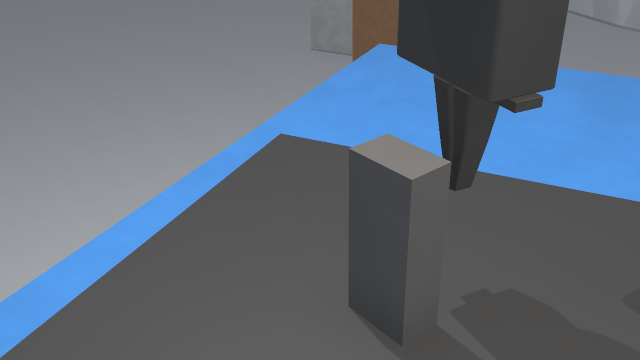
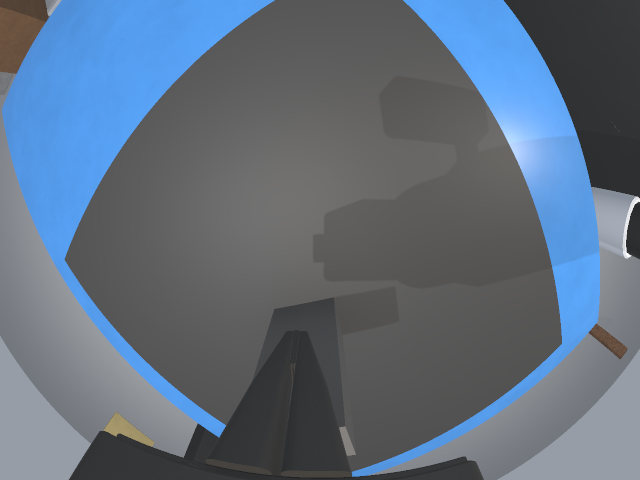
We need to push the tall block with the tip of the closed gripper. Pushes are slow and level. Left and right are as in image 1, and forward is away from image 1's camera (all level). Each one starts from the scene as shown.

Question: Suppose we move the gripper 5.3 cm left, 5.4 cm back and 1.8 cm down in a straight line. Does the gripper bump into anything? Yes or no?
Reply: Yes

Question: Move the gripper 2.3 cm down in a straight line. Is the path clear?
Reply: Yes.
